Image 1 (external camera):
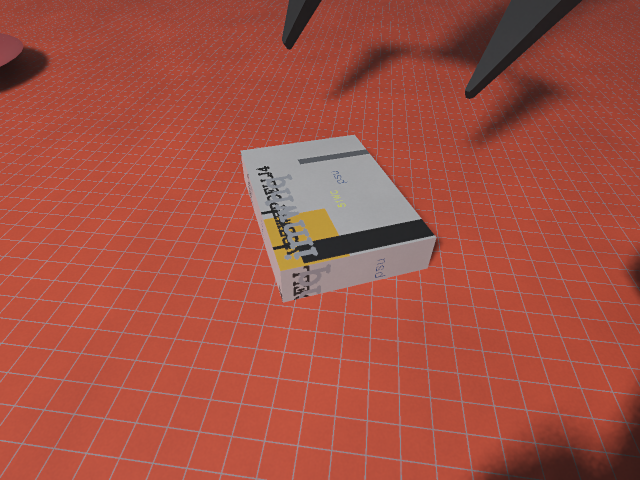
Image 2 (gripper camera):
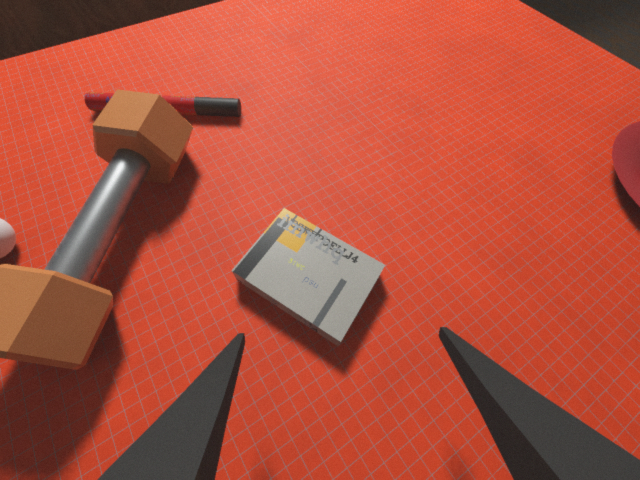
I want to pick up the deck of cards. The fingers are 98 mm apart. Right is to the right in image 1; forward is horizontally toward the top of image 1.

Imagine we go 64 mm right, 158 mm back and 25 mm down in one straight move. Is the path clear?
No.
